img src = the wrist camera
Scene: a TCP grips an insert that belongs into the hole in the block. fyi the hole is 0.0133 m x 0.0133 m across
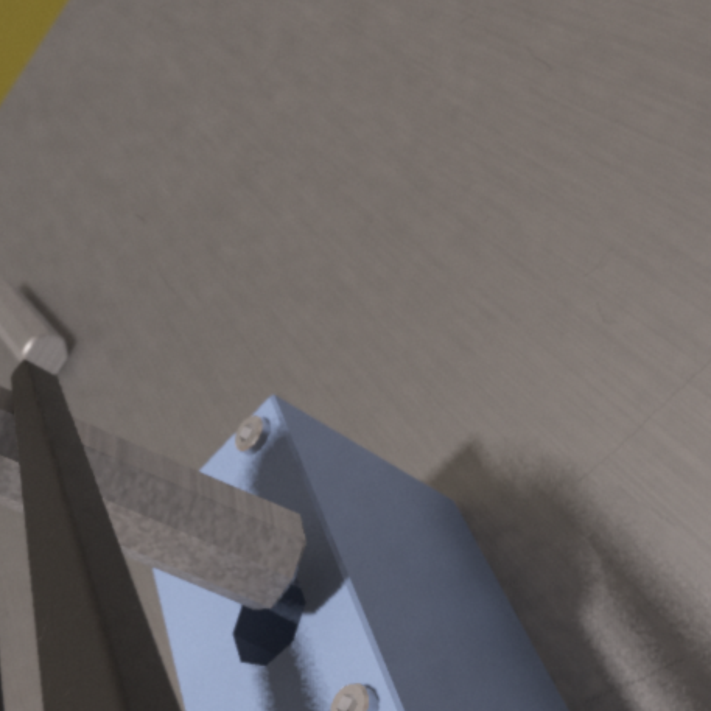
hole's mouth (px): [268, 618]
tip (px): [280, 563]
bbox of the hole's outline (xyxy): [233, 573, 304, 665]
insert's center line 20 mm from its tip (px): [145, 506]
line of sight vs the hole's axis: 54°
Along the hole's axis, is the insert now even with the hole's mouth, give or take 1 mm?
no
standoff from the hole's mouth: 5.6 mm
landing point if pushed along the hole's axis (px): [311, 580]
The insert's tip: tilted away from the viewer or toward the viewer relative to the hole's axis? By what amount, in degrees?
14° toward
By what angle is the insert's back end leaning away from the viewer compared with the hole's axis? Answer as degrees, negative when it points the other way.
14
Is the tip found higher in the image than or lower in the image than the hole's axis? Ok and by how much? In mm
7.3 mm higher
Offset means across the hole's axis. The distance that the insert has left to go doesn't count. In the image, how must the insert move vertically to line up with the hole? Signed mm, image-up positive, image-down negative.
-7.3 mm
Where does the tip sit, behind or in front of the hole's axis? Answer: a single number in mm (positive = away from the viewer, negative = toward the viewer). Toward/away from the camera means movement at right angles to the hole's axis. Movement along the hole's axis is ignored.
-4.6
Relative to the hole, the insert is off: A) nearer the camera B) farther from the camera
A
